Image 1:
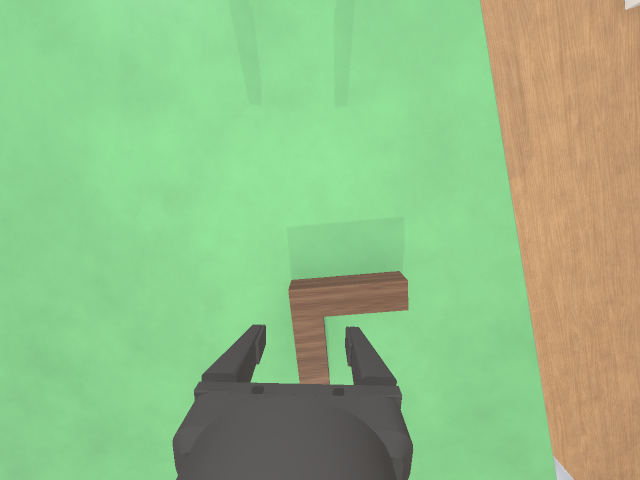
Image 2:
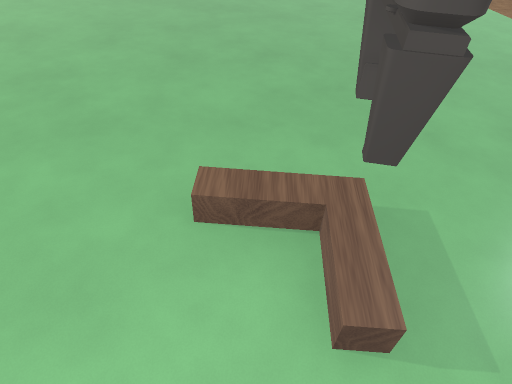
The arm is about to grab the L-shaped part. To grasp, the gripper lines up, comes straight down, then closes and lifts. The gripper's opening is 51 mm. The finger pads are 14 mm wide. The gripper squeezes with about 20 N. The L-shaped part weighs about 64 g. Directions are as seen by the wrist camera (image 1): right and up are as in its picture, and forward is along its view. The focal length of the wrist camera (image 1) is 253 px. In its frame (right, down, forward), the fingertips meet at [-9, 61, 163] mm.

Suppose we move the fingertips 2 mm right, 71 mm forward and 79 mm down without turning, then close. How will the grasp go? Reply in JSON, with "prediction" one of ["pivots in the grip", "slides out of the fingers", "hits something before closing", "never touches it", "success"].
{"prediction": "success"}
